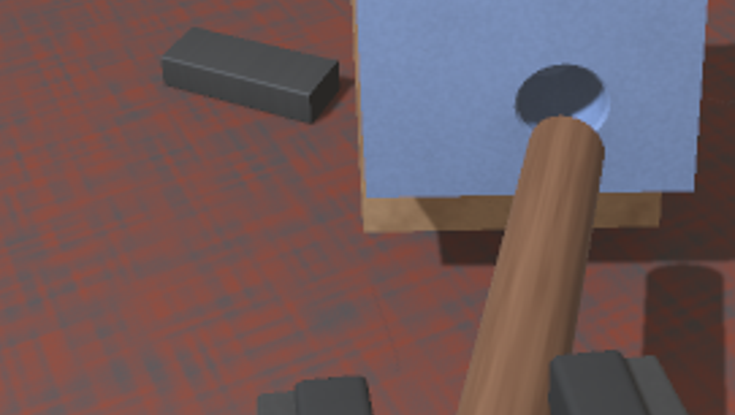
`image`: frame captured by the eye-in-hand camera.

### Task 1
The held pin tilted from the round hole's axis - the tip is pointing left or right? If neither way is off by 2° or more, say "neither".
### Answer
Right
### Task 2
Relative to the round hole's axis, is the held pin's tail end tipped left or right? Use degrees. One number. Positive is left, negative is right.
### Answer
+15
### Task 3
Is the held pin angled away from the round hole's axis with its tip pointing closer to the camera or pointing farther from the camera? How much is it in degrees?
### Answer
Farther, 8°
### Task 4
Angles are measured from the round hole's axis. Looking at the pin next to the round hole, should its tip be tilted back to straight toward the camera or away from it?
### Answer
Its tip should be tilted back toward the camera.
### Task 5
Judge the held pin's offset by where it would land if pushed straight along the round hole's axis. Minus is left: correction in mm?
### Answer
1 mm
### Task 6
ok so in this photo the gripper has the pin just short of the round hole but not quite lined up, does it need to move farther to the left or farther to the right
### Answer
farther to the right
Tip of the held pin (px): (566, 148)
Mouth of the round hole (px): (562, 104)
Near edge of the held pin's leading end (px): (558, 116)
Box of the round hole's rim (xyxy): [518, 67, 606, 140]
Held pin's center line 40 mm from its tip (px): (512, 400)
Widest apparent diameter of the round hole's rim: 89 px
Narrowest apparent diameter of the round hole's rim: 72 px
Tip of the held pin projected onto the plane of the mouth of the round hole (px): (553, 102)
